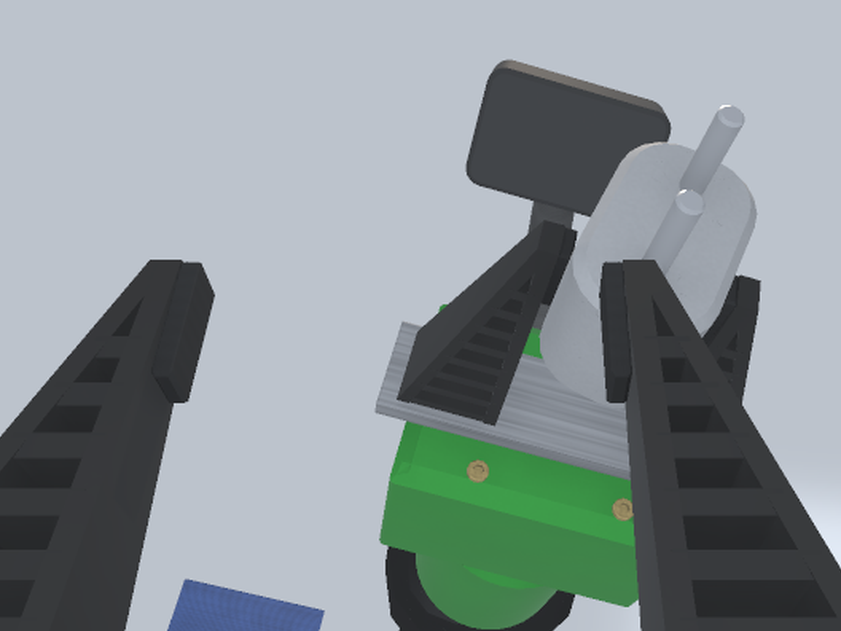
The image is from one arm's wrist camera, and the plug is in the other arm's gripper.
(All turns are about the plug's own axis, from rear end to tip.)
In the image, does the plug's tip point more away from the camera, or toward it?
toward
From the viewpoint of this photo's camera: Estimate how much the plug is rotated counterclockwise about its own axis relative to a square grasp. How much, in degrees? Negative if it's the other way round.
-13
